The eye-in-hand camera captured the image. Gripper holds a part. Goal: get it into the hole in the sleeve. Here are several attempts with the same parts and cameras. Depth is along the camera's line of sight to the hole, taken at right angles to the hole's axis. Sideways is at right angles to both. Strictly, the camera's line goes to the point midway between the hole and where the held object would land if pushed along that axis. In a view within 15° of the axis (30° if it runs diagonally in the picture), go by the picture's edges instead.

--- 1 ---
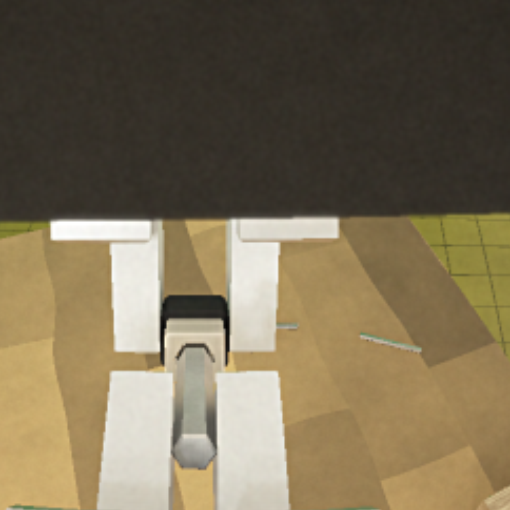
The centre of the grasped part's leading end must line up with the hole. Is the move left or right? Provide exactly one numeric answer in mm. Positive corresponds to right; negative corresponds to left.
0.0

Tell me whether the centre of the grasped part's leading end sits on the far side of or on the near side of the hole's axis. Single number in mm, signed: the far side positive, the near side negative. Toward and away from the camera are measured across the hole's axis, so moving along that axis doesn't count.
0.0

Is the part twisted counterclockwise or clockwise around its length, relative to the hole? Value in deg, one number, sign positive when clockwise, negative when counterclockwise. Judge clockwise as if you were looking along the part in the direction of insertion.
0.0
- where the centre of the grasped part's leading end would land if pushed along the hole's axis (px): (194, 359)
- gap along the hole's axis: 0.8 mm

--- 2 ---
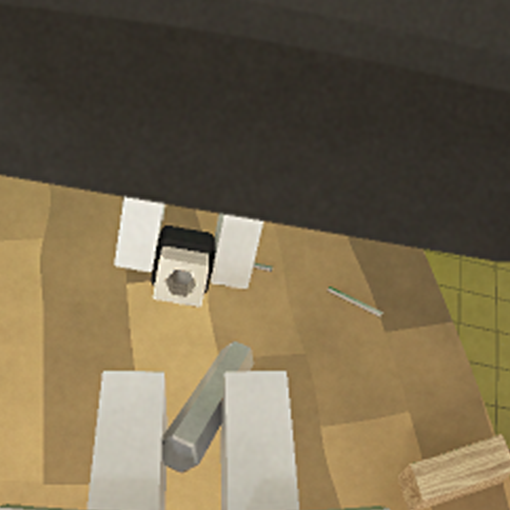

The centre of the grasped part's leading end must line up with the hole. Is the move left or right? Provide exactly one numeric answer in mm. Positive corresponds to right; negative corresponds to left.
-12.8

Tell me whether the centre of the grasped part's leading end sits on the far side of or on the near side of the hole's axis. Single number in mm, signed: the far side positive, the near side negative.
3.2

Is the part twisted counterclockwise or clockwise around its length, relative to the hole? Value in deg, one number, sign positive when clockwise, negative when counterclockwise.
7.0
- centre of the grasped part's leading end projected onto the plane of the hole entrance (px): (233, 296)
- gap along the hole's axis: 29.9 mm

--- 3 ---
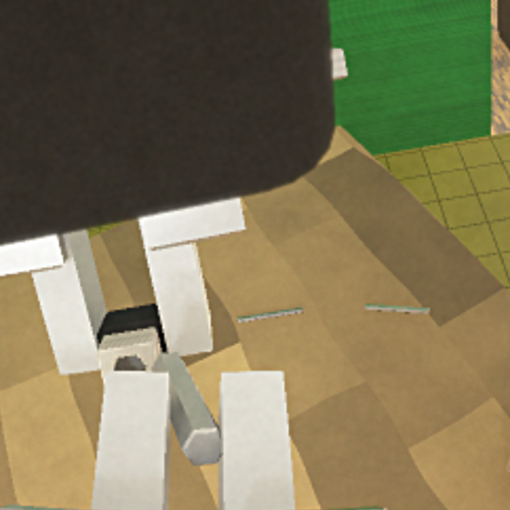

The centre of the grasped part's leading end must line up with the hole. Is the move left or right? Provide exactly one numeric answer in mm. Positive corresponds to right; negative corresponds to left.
-7.4

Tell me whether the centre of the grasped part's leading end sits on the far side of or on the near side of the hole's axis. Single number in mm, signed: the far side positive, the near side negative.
-3.4

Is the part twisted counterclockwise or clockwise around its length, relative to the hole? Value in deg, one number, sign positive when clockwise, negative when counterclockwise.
11.0
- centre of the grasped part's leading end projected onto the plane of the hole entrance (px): (168, 362)
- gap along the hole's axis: 1.9 mm

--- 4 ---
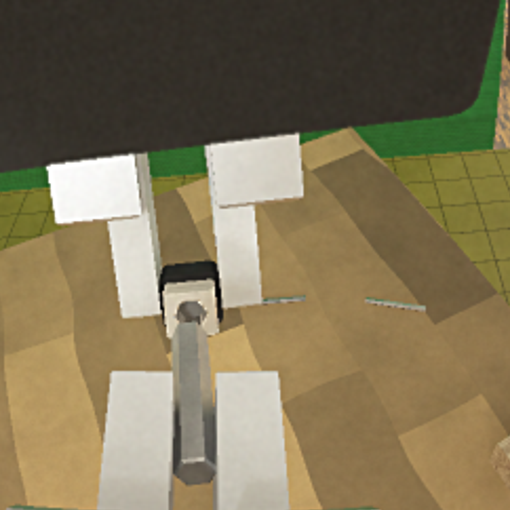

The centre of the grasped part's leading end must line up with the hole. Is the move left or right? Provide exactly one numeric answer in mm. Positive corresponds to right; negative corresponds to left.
0.3

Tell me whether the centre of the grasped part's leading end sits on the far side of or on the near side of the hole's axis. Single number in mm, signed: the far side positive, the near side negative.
-3.3

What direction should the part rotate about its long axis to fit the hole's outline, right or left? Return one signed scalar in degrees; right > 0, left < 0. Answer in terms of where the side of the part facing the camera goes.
2.0
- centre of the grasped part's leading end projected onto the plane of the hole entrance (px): (189, 301)
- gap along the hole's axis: 21.3 mm

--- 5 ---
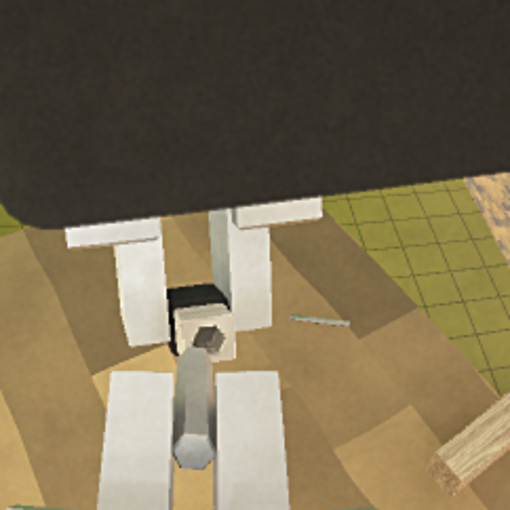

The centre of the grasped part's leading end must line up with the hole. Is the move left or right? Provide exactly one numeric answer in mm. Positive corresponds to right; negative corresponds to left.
4.7

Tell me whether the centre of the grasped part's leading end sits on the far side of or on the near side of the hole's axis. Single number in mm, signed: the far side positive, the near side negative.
-3.4

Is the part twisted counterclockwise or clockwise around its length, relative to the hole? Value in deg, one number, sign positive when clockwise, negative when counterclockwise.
11.0
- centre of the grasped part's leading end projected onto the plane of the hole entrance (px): (183, 339)
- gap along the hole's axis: 12.9 mm

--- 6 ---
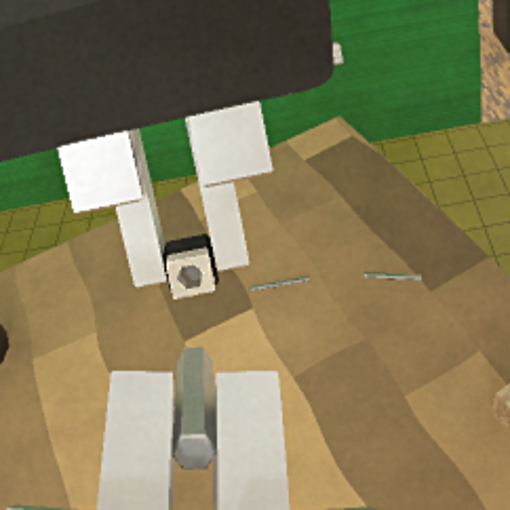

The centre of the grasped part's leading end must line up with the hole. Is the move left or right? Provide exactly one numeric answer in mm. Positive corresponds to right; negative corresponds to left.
-1.3

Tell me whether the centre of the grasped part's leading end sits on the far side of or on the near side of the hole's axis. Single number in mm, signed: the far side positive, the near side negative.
3.1

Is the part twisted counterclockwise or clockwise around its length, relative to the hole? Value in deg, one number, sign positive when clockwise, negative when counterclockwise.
8.1
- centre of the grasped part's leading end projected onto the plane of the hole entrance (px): (194, 288)

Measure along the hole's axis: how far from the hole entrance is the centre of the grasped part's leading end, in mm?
Hard to tell when looking along the axis: about 49 to 68 mm. A look from the side would help.

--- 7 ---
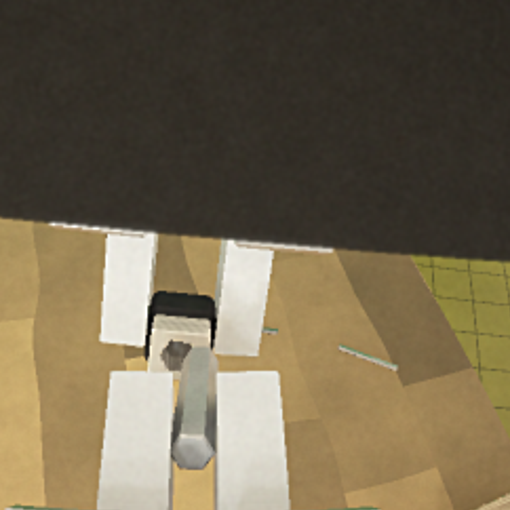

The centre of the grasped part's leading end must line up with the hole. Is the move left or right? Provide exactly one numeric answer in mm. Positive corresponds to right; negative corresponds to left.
-4.5

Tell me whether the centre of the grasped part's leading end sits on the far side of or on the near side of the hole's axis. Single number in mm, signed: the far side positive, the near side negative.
-0.2

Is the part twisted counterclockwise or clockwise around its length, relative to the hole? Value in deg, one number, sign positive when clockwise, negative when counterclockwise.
-5.0
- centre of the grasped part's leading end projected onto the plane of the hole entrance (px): (200, 356)
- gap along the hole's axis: 1.9 mm

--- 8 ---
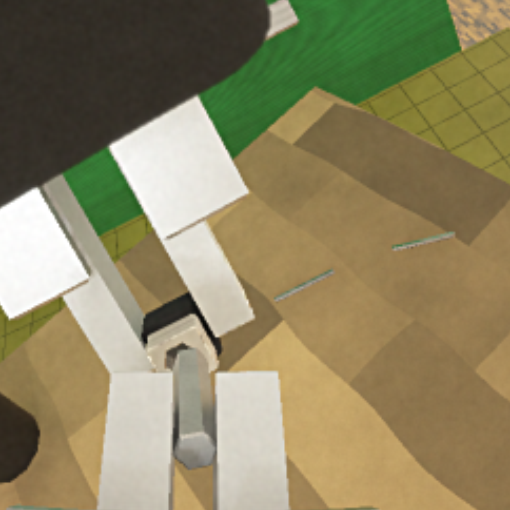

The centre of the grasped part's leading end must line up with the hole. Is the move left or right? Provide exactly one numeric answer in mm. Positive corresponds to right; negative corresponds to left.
-1.6

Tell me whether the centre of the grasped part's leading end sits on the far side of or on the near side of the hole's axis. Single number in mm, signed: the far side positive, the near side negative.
-1.3

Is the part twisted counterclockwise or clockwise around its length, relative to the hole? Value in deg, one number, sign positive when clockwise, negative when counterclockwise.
15.9
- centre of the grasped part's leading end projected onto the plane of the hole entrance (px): (189, 353)
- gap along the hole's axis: 4.8 mm
